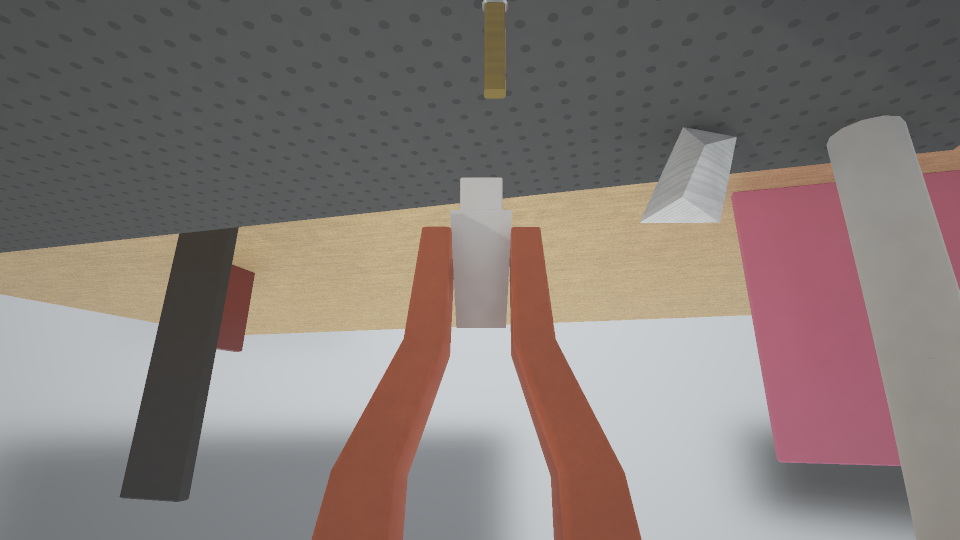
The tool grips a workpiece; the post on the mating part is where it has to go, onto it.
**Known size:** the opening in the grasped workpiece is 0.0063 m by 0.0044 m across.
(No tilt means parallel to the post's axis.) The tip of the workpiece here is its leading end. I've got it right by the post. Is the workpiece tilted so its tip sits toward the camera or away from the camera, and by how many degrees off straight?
Tip toward the camera, 16°
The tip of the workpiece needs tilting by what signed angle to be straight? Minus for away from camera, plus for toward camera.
-16°
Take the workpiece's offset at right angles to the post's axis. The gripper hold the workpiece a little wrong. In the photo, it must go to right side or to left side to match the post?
Right side
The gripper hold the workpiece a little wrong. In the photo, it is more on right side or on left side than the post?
Left side
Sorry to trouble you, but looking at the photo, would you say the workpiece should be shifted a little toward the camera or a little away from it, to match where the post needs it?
toward
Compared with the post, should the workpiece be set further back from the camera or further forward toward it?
Further forward
